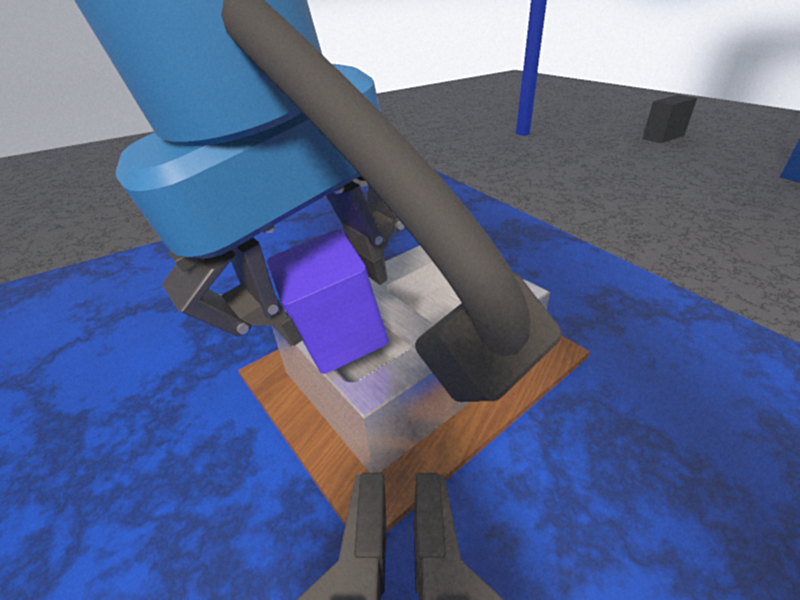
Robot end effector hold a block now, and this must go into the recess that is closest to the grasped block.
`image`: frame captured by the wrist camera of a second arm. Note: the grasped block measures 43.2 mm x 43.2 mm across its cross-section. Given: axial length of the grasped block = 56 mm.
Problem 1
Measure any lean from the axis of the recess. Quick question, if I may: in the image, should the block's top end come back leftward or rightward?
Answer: It should come back 9.3° rightward.

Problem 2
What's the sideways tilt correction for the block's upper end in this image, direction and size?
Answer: Right, 9.3°

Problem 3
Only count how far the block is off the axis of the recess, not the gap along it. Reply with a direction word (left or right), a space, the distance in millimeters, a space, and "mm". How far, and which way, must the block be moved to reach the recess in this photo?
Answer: right 8.5 mm

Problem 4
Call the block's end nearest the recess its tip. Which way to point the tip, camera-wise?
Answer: Toward the camera.

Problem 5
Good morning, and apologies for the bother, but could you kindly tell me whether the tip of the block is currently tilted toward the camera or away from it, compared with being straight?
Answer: Away

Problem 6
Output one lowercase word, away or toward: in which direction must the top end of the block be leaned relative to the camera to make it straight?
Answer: away

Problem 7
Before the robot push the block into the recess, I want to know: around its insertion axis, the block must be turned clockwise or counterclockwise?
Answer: Counterclockwise

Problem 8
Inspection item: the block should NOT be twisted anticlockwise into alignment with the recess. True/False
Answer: False

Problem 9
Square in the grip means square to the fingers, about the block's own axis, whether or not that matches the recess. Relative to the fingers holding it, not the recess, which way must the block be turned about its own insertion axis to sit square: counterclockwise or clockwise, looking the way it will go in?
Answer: Counterclockwise

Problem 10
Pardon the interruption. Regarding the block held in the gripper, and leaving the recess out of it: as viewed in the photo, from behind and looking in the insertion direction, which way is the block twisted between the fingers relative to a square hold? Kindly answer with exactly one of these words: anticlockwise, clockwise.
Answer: clockwise

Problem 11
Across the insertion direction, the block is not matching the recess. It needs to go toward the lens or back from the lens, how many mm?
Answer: Toward the lens, 1.9 mm.

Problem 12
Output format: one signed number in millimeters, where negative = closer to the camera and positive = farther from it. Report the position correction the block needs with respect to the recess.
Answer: -1.9
